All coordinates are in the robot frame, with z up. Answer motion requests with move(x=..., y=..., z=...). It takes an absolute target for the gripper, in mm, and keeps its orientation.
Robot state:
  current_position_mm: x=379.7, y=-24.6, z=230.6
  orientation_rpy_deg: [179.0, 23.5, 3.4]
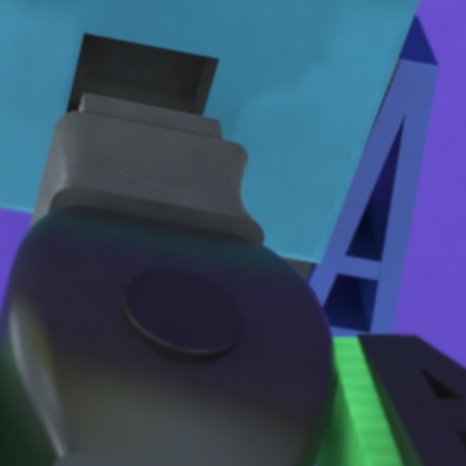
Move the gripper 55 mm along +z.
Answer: move(x=379.7, y=-24.6, z=285.6)
